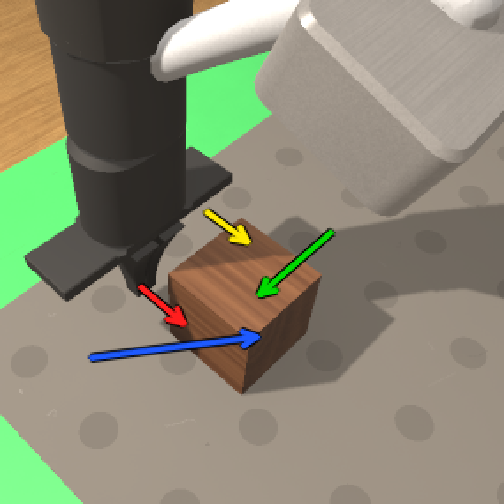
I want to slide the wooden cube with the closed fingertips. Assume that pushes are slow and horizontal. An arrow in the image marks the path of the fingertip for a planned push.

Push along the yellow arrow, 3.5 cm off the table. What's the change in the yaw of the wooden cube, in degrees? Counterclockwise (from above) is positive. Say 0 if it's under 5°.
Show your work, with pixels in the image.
The push goes from [207, 212] to [247, 241].
In the image, it goes mostly right.
The center of mass is at [241, 305]. Projected to the push's height, it's at [243, 285].
The push's line passes above the center of mass.
Pushing right, above the center of mass, turns it clockwise.
Answer: -13
